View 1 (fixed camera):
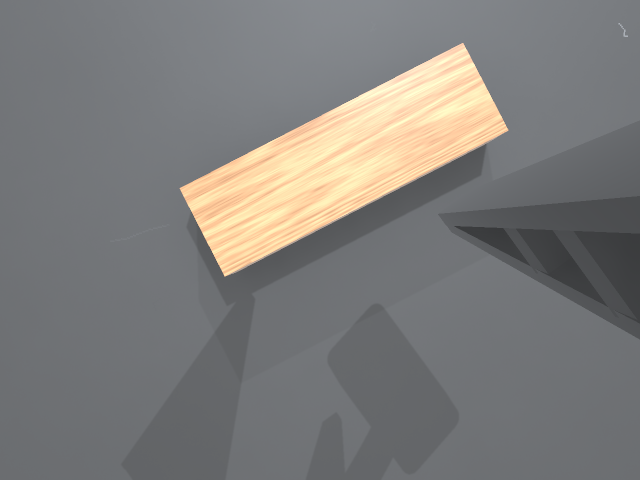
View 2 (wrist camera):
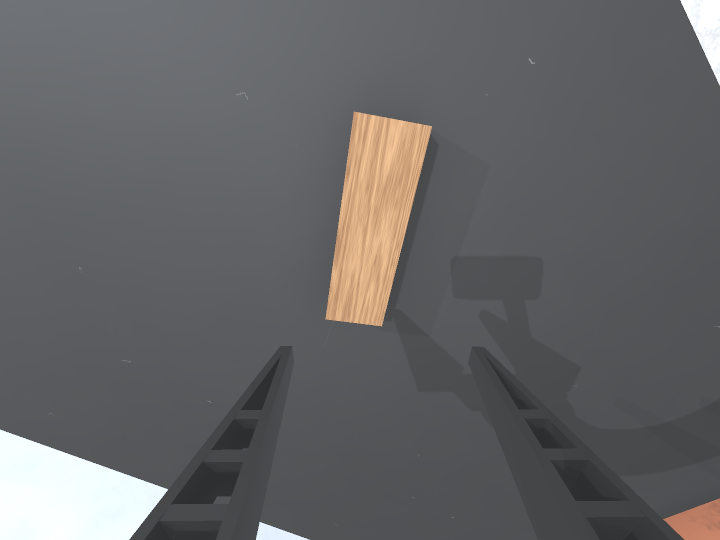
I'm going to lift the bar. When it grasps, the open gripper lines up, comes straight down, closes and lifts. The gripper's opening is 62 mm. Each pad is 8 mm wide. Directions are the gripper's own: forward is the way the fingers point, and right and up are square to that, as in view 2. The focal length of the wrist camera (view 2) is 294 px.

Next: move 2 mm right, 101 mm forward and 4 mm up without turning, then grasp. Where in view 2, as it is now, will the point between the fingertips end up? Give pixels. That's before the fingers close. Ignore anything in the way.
(372, 237)

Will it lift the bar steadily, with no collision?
Yes

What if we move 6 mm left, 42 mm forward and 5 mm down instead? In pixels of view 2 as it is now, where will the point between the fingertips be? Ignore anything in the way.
(362, 300)

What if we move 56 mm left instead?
(220, 354)

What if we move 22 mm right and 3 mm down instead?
(444, 361)

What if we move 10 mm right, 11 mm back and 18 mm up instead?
(422, 336)
